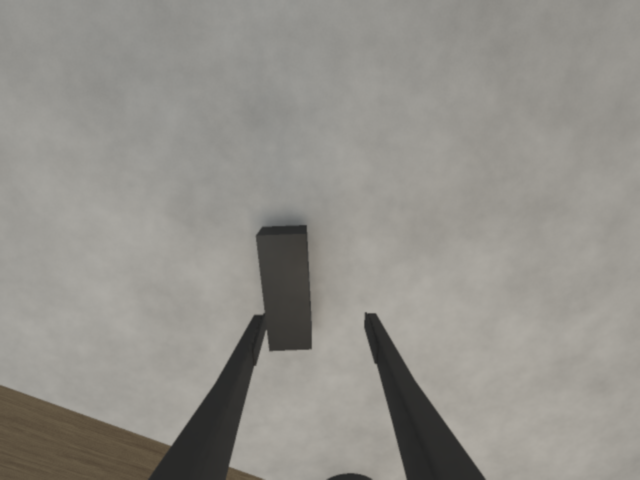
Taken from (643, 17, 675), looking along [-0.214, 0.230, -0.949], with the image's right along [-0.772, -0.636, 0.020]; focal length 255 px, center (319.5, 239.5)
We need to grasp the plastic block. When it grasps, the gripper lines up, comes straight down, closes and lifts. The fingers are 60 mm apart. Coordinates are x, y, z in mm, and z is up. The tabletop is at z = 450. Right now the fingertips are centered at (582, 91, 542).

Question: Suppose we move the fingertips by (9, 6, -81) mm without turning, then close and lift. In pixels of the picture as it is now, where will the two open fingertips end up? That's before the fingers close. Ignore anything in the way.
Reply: (269, 264) and (335, 264)

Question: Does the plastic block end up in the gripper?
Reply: No.

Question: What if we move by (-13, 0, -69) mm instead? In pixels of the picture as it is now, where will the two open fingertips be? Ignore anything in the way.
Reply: (292, 280) and (360, 280)

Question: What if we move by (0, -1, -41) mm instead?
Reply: (276, 286) and (355, 286)

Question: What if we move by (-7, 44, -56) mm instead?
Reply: (254, 318) and (323, 318)

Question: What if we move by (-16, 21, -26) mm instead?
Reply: (274, 329) and (355, 328)
